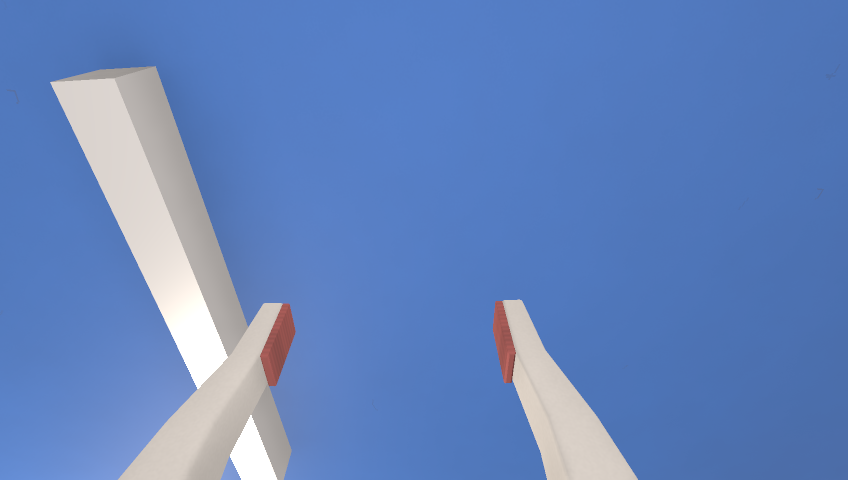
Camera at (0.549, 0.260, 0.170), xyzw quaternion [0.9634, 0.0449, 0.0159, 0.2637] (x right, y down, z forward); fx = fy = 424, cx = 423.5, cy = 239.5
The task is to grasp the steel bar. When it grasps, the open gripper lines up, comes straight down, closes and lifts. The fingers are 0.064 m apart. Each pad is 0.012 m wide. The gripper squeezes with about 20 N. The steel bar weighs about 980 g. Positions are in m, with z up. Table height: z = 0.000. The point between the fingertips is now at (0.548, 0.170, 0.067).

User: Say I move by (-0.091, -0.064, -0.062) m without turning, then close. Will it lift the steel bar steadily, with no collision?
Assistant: Yes.

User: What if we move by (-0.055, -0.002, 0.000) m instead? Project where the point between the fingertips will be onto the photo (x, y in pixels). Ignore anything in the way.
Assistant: (217, 307)

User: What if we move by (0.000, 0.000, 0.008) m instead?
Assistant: (392, 332)

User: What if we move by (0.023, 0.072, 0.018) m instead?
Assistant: (525, 108)

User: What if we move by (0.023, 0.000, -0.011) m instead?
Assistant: (461, 299)

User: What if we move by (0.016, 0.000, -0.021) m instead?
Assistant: (440, 281)

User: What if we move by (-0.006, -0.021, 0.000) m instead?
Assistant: (371, 362)

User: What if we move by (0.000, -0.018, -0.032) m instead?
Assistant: (395, 297)
